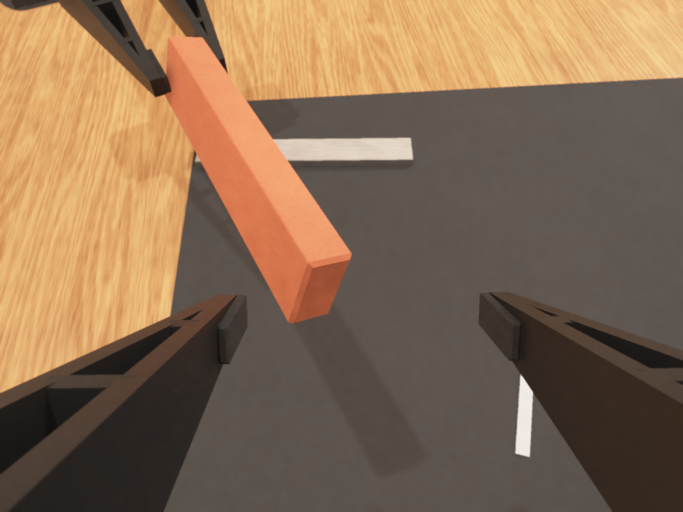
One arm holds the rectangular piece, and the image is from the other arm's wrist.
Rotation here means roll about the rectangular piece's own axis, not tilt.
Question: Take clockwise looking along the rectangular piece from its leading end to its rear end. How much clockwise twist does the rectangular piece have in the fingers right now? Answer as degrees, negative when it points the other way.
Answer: 18
